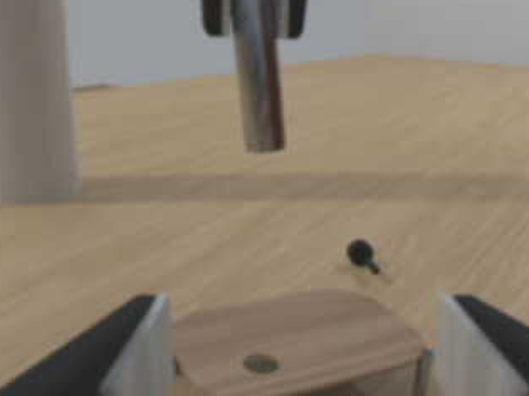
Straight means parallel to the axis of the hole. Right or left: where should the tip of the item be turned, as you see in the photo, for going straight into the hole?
left
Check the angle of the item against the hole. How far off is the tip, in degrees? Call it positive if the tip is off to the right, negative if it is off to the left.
+7°
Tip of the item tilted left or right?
Right
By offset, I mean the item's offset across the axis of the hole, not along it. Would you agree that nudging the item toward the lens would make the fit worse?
No
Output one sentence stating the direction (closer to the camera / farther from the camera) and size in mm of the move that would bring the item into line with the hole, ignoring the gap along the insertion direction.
Move it 4.1 mm closer to the camera.
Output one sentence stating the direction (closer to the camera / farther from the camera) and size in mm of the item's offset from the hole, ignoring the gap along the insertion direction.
The item is 4.1 mm farther from the camera.
